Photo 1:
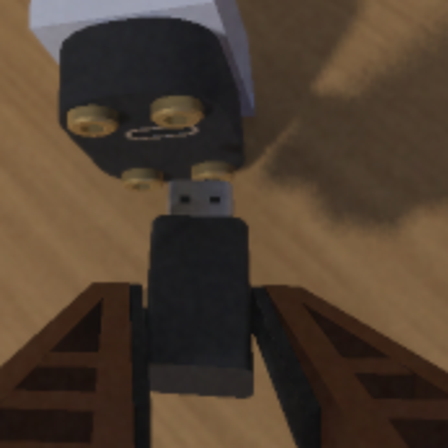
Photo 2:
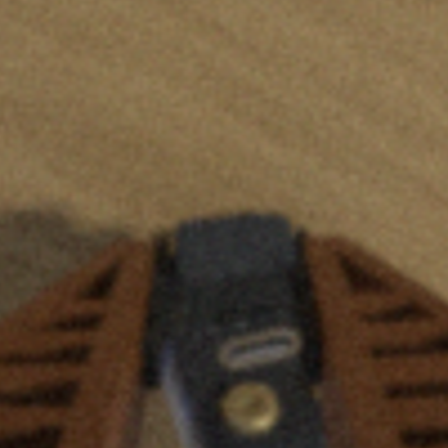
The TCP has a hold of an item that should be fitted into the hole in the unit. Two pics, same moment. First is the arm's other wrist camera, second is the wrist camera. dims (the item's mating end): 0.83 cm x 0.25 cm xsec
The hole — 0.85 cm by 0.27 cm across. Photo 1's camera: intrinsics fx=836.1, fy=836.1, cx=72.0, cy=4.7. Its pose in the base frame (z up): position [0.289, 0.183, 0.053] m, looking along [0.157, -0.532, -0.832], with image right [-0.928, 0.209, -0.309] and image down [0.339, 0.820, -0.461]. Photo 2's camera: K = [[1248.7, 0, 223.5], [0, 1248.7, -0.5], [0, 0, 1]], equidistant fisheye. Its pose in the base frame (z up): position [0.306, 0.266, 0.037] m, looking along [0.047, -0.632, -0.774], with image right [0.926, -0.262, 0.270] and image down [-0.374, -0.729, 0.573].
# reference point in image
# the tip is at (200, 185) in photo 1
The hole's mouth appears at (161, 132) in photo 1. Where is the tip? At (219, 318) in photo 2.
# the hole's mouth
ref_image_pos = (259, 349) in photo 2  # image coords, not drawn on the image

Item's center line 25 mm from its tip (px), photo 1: (197, 373)
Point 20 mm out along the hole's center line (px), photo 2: (255, 241)
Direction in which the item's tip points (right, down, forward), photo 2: [-0.07, 0.51, 0.86]
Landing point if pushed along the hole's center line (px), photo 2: (222, 356)

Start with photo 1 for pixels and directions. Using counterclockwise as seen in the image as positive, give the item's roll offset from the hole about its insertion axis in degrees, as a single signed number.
-9

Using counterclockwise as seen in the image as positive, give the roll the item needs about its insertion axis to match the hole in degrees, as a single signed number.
9

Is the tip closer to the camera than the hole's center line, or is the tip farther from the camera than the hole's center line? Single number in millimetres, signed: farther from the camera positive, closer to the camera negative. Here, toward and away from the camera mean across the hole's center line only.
-0.5

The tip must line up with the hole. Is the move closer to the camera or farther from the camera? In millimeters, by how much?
Farther, 0.5 mm
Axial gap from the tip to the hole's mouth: 7.6 mm

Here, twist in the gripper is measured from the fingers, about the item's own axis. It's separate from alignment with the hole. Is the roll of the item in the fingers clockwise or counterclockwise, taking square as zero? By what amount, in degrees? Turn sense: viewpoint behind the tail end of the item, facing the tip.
Counterclockwise, 5°
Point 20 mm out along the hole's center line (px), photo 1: (168, 286)
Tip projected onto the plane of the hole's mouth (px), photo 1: (196, 129)

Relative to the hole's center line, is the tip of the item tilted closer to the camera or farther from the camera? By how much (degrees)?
Farther, 22°

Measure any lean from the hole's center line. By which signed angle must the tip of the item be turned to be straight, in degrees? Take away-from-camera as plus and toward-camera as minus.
-22°
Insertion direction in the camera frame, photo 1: [0.01, -0.88, 0.48]

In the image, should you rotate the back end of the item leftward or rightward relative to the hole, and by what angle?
Rightward, 4°

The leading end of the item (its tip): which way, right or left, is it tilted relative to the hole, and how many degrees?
Right, 4°
